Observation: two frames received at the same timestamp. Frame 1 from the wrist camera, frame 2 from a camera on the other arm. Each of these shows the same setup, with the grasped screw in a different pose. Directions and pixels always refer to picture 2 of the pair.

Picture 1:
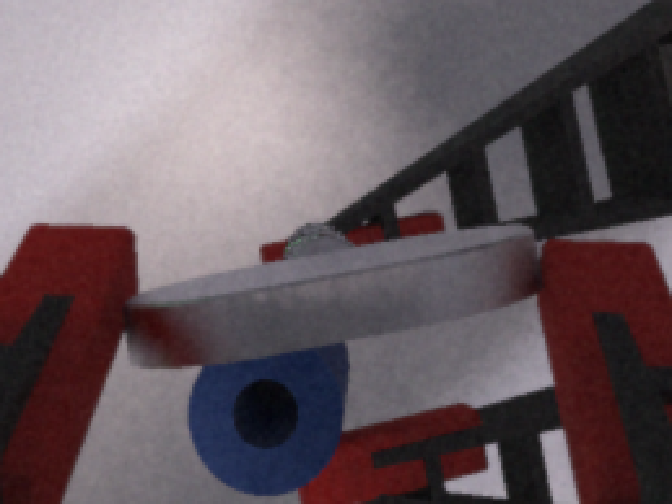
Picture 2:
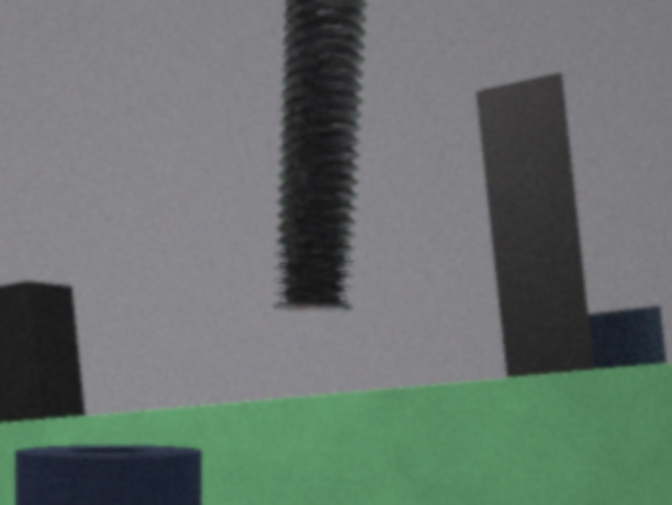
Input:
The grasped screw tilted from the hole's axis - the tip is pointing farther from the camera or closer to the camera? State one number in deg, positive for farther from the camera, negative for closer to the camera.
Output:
5

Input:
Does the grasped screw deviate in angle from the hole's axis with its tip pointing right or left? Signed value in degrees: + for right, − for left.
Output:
-2

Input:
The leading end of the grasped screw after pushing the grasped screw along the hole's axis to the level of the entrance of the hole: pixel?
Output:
(312, 457)

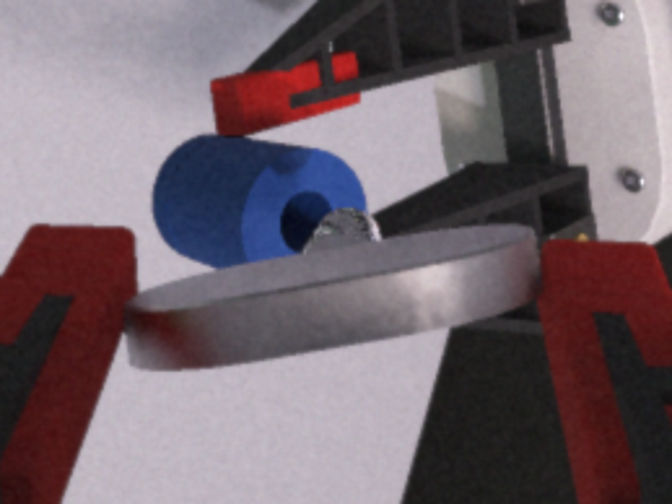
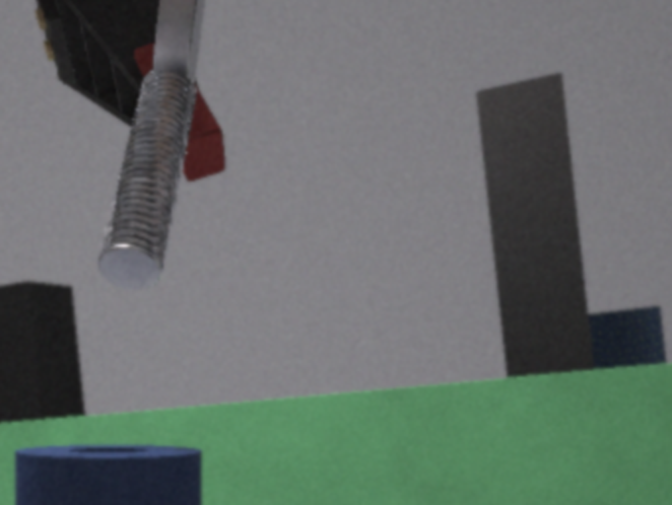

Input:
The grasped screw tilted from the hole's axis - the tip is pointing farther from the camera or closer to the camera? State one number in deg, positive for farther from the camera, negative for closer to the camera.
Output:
-33

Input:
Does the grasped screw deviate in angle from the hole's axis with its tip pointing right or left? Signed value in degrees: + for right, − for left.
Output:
-10

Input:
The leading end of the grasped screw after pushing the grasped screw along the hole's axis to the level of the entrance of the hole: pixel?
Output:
(129, 446)

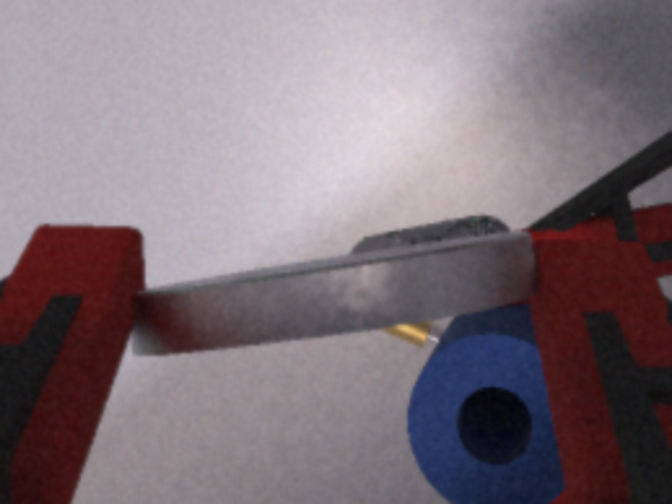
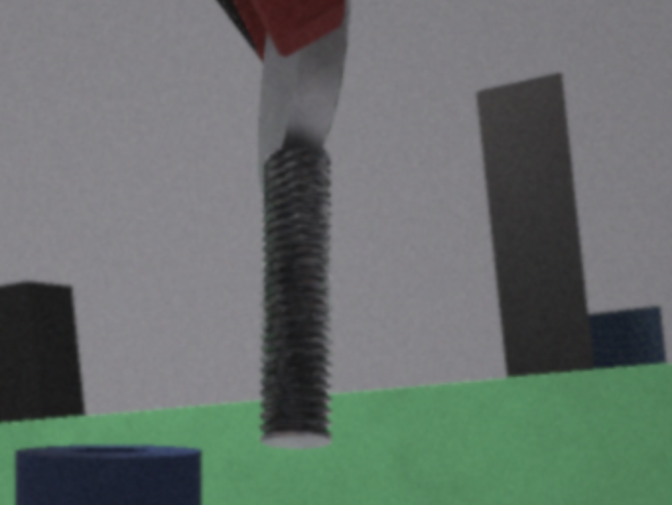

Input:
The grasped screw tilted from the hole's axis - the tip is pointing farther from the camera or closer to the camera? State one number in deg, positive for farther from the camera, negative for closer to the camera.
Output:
-13

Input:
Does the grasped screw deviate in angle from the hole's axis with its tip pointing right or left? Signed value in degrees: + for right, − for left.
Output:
-2

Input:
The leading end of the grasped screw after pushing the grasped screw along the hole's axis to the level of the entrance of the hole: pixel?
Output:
(295, 452)
